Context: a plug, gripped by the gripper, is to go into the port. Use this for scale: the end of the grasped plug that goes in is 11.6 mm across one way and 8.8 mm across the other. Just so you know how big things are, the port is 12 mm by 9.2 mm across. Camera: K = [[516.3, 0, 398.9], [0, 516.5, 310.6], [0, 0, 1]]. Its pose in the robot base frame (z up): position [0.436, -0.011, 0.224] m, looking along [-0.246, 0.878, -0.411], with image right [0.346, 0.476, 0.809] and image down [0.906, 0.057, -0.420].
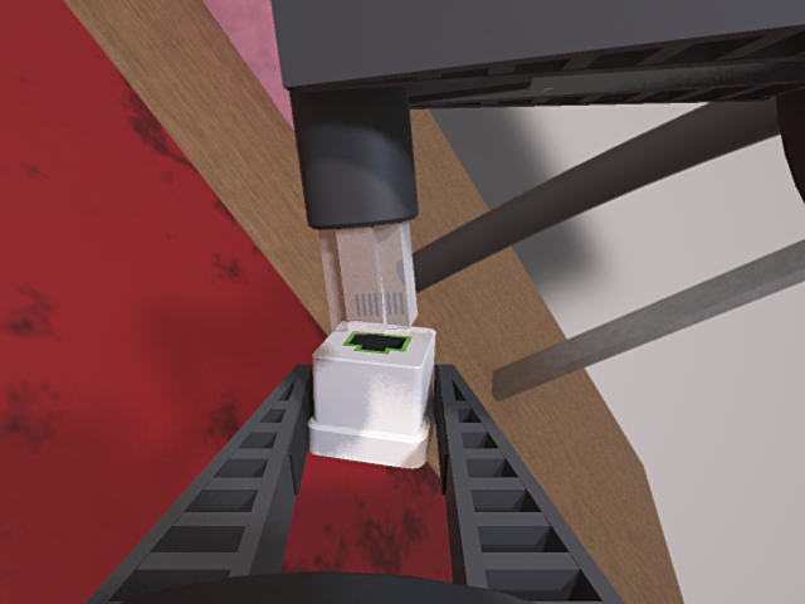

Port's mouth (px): (378, 341)
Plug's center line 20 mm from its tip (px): (360, 187)
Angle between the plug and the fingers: 90°
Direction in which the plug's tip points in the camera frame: [0.10, 0.97, 0.24]
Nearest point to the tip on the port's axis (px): (379, 264)
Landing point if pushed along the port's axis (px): (374, 428)

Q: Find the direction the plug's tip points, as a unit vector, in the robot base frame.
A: [0.85, 0.31, -0.42]

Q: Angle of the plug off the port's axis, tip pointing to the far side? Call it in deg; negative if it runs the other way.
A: -5

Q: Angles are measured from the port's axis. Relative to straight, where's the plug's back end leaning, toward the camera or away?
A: It's leaning away from the camera.

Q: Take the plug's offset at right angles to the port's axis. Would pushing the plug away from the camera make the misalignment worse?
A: No

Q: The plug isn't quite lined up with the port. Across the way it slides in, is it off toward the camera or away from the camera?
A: toward

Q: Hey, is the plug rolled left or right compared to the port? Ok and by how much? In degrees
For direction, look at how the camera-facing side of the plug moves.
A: 0°

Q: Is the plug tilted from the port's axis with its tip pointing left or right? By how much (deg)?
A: Right, 7°

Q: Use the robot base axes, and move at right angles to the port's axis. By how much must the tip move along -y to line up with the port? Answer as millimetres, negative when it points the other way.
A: -29
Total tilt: 9°
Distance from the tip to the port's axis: 37 mm
